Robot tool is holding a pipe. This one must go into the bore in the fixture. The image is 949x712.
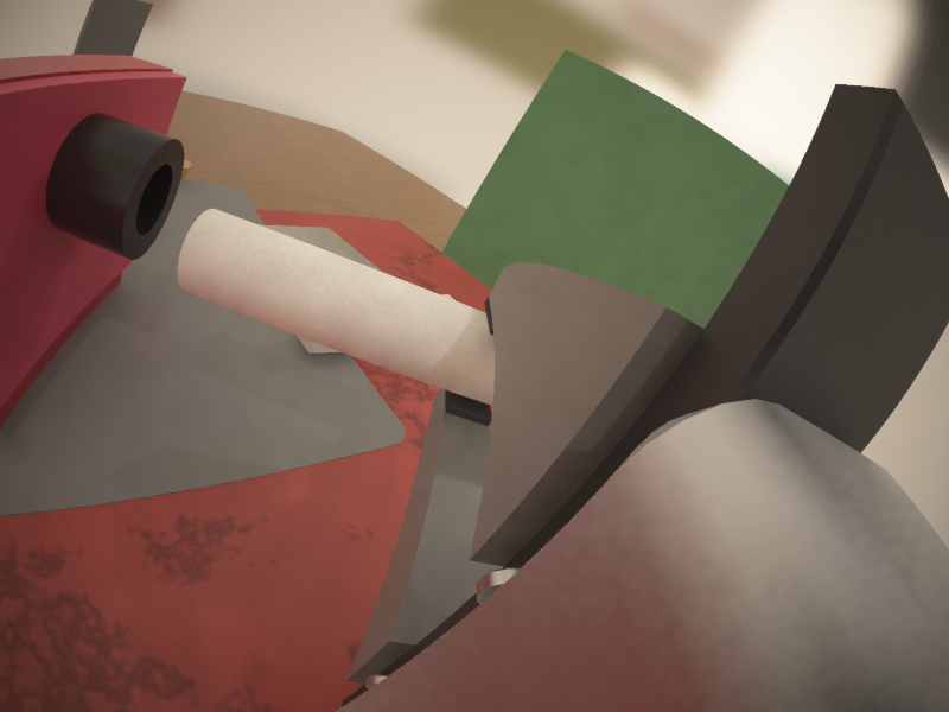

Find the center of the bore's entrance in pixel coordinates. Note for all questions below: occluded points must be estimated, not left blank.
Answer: (154, 199)
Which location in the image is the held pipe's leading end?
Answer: (200, 249)
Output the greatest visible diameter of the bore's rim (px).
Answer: 76 px
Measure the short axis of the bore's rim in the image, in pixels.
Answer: 25 px
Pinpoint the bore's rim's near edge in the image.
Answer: (142, 193)
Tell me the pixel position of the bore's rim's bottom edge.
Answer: (141, 235)
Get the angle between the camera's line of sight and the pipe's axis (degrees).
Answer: 65°
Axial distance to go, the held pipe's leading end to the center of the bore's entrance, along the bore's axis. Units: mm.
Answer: 21.6 mm
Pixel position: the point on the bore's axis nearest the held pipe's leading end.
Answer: (222, 225)
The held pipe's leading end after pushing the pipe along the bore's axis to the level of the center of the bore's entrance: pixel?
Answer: (125, 220)
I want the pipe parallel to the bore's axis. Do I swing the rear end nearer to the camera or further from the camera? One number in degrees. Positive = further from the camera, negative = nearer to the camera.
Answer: 11
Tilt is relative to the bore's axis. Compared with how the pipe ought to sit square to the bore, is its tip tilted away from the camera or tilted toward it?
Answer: Away from the camera
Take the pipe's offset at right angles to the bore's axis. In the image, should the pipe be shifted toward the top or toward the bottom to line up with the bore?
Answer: Toward the top
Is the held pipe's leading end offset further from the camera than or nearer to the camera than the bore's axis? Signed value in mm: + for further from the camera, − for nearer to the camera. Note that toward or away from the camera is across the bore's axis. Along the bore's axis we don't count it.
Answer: -14.4
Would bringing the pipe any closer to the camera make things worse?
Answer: Yes
